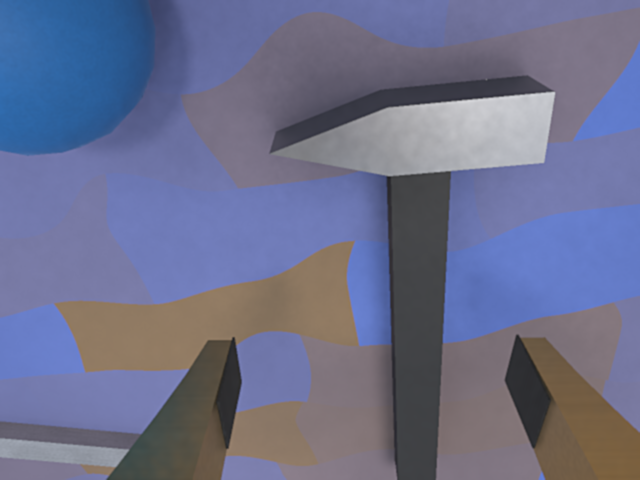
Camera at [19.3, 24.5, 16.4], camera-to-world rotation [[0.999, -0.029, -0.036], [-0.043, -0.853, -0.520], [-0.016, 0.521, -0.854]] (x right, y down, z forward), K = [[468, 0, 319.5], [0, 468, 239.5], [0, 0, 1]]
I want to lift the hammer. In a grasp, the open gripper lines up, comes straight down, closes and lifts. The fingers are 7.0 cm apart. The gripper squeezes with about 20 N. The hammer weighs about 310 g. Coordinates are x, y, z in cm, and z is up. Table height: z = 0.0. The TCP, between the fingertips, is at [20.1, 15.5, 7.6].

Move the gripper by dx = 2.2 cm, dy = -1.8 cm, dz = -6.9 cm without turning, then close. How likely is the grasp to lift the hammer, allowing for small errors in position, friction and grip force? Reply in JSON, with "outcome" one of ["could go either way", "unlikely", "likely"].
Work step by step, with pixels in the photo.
Open fingertips: [327, 264] and [501, 261]
Their height above the table: 0.7 cm
Way in: clear.
The fingers overlap it by 1.0 cm from their tips.
Width at the pads: 2.0 cm
Once gripped, the pads press on it head-on.
Weight: about 310 g
Center of mass: [425, 165], 4.4 cm horizontally from the middle of where it's gripped
The pads can hold that.
Answer: {"outcome": "likely"}

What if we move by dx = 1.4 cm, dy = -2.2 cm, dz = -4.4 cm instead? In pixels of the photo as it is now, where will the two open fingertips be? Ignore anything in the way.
[303, 313] and [497, 311]

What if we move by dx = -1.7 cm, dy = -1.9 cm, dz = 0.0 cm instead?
[186, 409] and [435, 408]

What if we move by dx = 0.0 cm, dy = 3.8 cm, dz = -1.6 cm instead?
[228, 201] and [514, 196]

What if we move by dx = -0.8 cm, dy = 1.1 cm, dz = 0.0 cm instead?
[203, 329] and [486, 326]

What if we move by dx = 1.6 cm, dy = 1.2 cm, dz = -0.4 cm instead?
[296, 312] and [576, 309]

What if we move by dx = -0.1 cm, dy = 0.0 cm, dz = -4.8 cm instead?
[257, 258] and [460, 255]

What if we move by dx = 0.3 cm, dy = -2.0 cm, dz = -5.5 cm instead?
[277, 291] and [461, 289]
